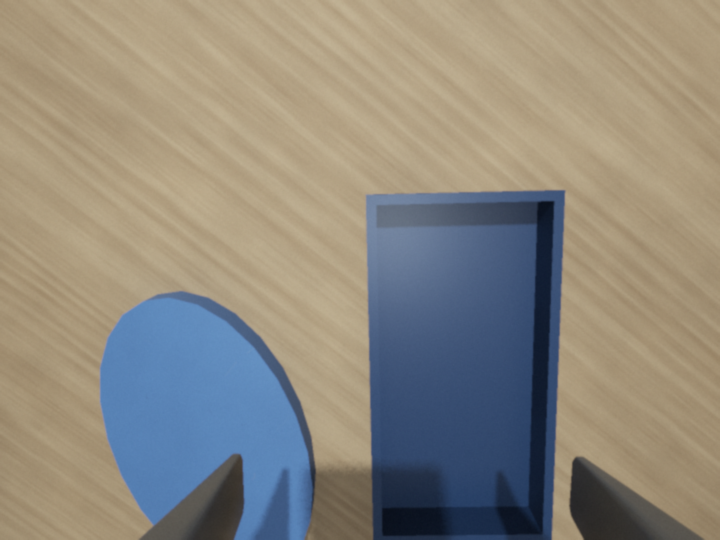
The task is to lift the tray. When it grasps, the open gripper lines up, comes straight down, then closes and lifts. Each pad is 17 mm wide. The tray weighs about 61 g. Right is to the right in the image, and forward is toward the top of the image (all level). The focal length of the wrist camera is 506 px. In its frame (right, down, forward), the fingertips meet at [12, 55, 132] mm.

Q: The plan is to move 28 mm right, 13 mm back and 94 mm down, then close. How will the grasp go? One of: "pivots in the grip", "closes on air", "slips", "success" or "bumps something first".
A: success
